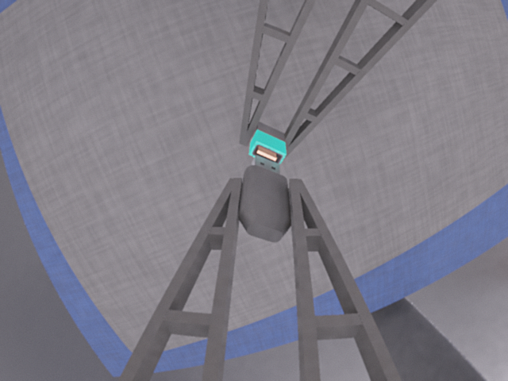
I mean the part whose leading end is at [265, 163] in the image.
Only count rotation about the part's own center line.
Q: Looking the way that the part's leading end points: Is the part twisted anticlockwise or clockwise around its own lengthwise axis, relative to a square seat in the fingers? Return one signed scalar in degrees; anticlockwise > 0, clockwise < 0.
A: -24
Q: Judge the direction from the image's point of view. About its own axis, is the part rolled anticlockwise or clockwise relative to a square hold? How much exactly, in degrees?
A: 24° clockwise
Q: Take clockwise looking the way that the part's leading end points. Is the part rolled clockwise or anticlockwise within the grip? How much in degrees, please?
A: 24° clockwise
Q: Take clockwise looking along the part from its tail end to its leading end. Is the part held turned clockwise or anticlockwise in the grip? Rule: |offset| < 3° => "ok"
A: clockwise
